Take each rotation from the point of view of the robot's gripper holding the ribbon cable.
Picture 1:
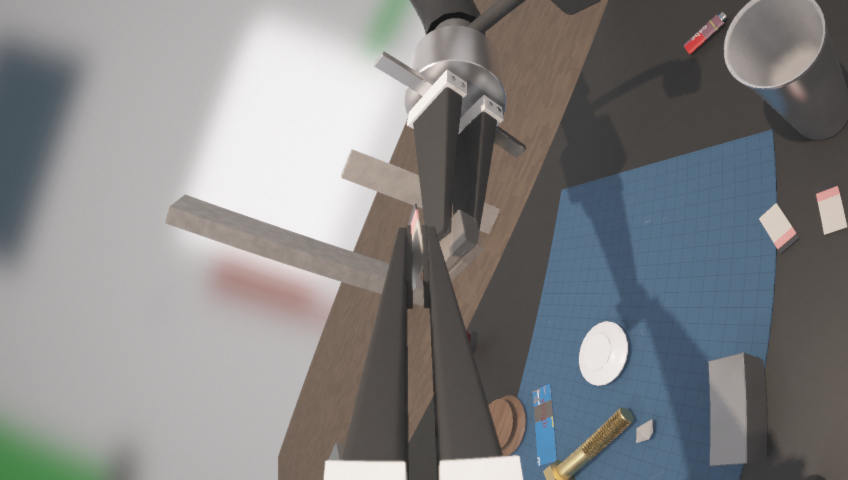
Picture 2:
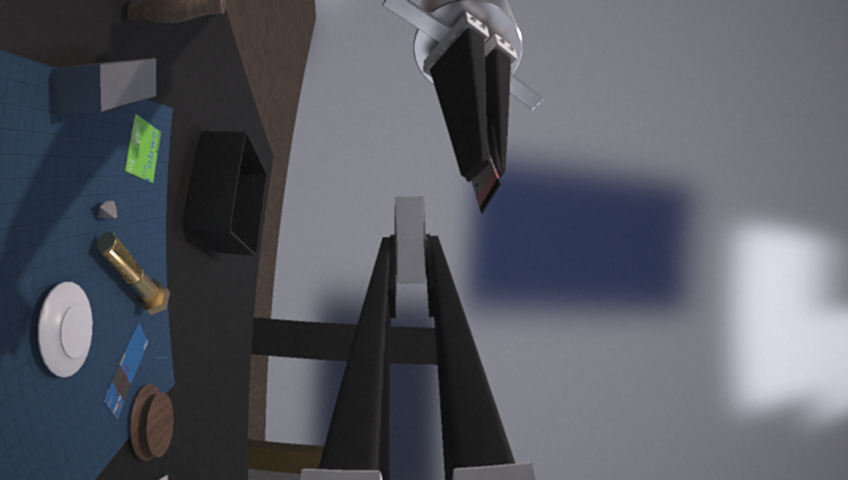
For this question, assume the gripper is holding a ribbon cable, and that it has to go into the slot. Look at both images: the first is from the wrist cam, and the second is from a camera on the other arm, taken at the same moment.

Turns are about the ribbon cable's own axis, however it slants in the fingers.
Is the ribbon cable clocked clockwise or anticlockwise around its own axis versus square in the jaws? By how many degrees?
15.1 deg clockwise
